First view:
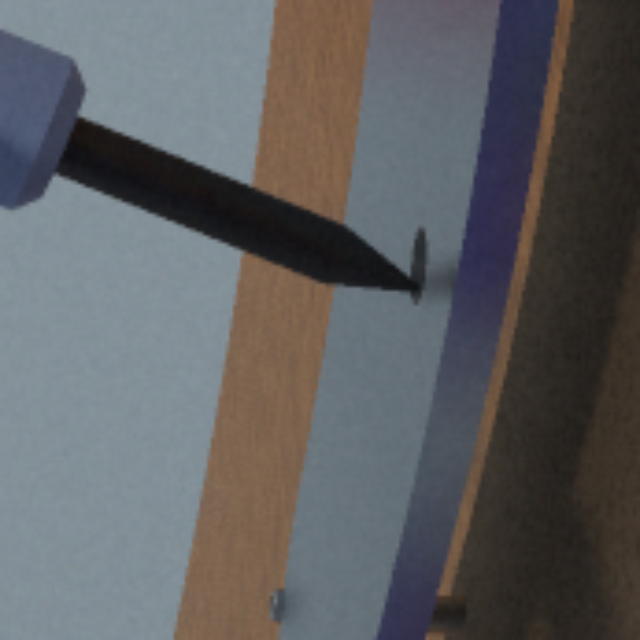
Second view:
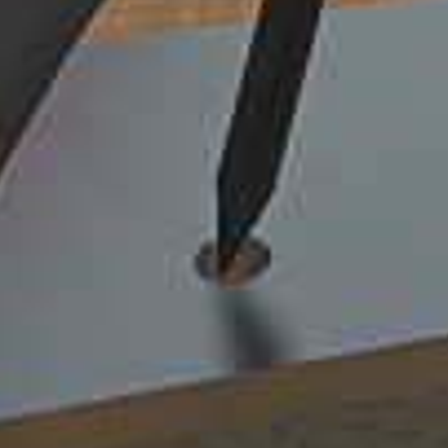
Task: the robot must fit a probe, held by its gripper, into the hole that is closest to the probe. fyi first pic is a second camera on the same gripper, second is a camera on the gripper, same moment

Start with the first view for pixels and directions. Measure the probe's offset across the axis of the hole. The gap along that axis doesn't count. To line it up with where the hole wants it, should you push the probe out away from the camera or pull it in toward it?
Push out
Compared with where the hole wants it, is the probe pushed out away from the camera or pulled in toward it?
Pulled in
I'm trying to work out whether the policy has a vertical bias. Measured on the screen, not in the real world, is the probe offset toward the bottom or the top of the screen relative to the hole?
Bottom
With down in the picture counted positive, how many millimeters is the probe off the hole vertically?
2 mm
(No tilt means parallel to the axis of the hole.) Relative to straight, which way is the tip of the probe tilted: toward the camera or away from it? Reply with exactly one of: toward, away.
away
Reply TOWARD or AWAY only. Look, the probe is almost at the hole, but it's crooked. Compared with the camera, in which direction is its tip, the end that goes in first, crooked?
AWAY
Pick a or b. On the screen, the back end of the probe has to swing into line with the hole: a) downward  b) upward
a
